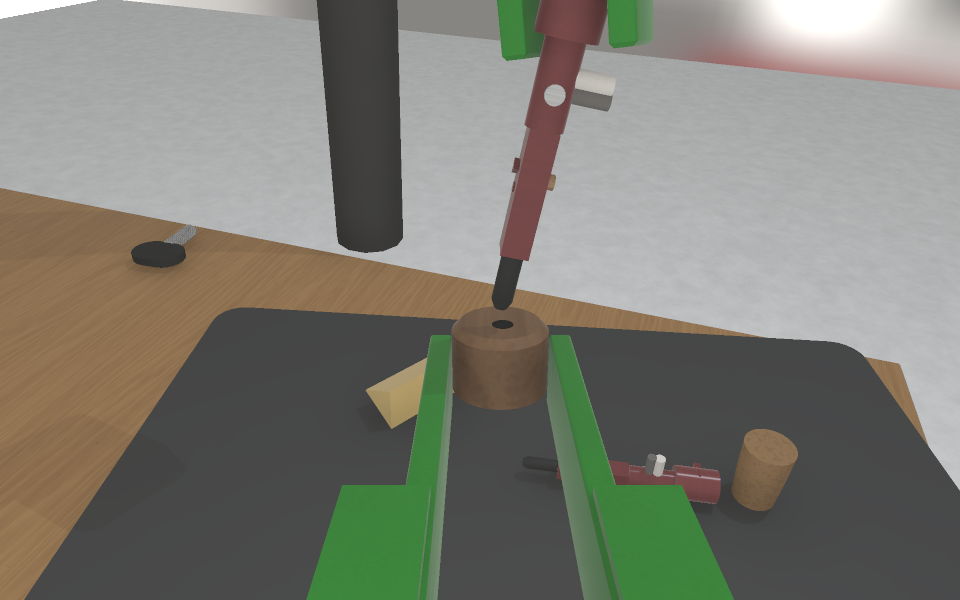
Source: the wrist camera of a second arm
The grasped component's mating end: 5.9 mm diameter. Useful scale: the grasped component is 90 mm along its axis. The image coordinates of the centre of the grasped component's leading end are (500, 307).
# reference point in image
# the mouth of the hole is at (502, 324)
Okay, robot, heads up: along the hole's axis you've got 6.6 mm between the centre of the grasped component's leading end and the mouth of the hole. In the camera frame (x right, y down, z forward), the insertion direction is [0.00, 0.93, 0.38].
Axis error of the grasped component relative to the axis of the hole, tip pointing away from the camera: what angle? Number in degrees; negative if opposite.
+4.3

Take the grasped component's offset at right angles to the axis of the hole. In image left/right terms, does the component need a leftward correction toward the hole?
No

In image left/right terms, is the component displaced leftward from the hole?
Yes

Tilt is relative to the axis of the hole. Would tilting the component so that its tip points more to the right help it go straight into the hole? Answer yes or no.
yes

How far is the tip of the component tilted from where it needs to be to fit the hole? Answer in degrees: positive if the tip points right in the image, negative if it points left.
-11.7°

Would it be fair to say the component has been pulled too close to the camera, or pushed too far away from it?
pulled

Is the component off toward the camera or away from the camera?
toward the camera

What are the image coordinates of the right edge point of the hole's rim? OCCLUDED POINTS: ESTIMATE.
(513, 324)

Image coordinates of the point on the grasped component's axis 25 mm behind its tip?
(520, 222)

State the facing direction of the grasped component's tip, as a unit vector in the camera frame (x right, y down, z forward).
[-0.20, 0.87, 0.44]

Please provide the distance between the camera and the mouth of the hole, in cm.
19.1 cm

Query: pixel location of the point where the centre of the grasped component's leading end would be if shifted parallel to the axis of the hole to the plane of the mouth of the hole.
(499, 329)
